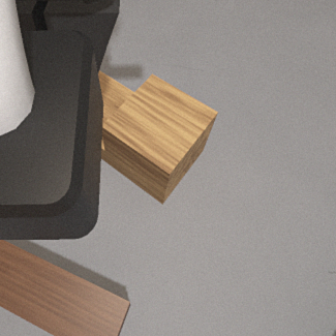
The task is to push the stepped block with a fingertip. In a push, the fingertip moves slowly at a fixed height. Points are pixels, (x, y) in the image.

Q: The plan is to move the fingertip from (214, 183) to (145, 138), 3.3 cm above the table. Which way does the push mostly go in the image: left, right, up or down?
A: left

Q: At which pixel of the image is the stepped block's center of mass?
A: (135, 129)

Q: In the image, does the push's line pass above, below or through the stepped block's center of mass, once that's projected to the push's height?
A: Below it

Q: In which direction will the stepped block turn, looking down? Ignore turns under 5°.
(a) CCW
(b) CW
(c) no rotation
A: b
